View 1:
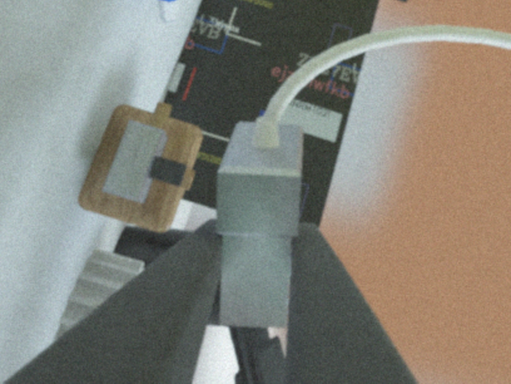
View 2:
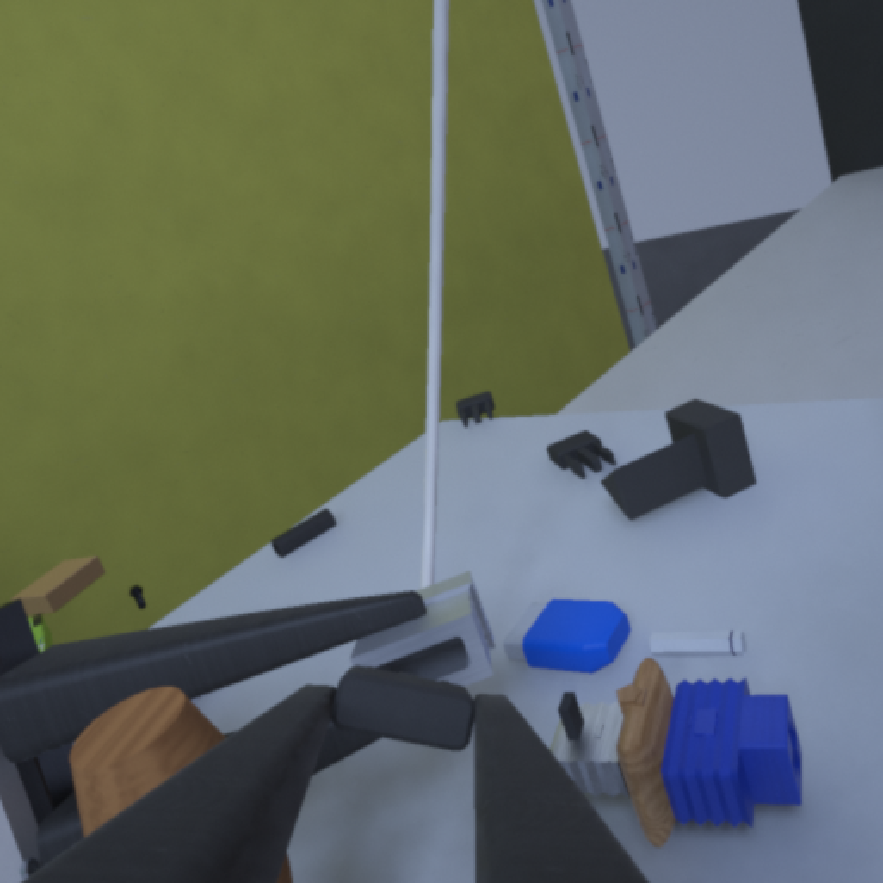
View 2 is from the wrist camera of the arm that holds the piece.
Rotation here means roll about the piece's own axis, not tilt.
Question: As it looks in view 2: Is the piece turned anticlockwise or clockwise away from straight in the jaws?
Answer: Clockwise
